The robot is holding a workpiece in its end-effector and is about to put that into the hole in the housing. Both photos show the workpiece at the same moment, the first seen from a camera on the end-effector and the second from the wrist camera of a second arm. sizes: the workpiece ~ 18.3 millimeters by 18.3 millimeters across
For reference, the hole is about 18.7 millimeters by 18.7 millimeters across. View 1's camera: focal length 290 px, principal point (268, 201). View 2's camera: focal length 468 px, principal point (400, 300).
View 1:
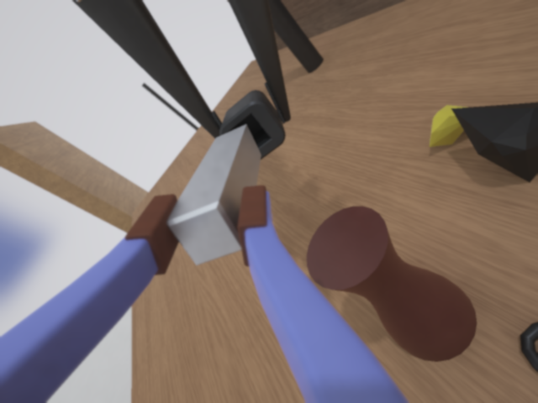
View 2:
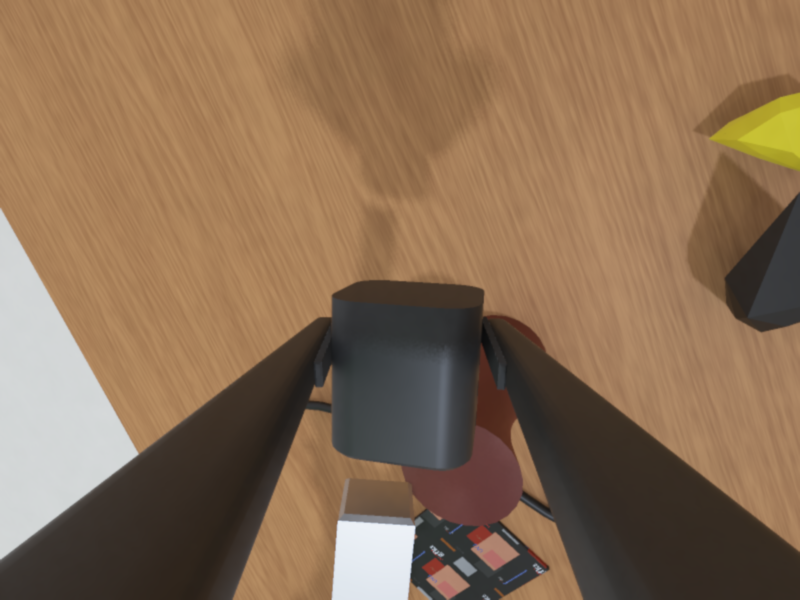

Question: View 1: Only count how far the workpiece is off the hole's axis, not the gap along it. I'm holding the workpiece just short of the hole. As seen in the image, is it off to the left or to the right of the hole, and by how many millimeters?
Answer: To the left, 5.2 mm
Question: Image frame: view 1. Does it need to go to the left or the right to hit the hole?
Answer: right
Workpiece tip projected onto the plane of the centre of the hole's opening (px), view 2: (379, 439)
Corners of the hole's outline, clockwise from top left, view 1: (226, 133), (251, 113), (271, 138), (246, 156)
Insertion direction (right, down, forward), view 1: [-0.04, -0.51, 0.86]
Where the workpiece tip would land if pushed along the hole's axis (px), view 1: (240, 136)
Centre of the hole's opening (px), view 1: (249, 136)
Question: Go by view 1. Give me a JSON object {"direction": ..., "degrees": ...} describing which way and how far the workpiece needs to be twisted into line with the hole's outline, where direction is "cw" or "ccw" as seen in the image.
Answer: {"direction": "ccw", "degrees": 13.1}
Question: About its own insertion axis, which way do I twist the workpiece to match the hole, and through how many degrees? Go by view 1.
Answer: Counterclockwise, through 13.1 degrees.
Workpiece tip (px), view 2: (378, 496)
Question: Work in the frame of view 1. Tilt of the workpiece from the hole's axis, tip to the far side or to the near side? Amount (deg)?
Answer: Far side, 0.1°
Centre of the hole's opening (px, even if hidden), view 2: (398, 436)
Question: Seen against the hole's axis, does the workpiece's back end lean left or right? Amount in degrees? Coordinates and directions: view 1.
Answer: Left, 4.2°
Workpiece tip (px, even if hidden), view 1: (239, 145)
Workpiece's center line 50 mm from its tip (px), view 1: (224, 186)
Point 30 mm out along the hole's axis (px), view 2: (395, 540)
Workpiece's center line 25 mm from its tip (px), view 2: (370, 583)
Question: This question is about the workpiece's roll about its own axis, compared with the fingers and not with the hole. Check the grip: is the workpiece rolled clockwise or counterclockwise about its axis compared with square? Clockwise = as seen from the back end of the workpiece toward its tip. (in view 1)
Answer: Counterclockwise
